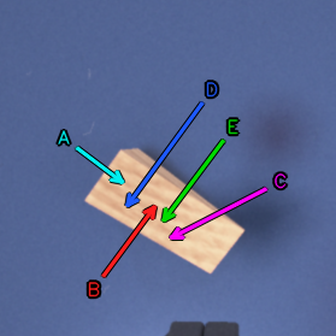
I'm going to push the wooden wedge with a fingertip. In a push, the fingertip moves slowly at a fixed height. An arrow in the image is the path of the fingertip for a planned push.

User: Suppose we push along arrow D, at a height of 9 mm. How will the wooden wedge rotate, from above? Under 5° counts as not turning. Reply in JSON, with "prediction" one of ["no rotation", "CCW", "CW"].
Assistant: {"prediction": "CCW"}
